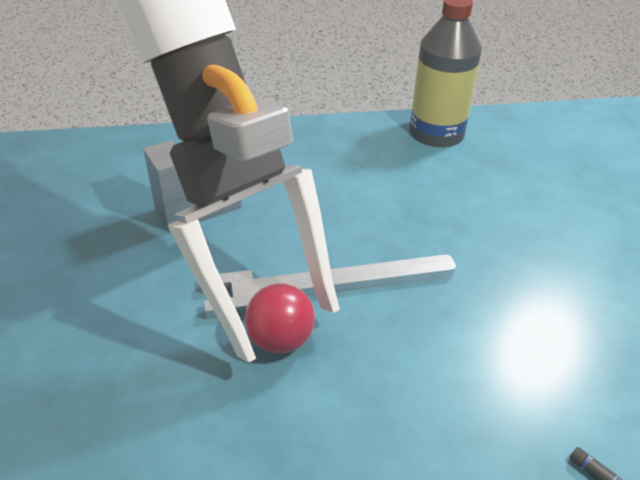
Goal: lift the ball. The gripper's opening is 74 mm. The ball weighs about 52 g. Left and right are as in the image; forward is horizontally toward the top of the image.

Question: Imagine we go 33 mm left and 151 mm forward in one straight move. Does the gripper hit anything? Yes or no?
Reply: Yes
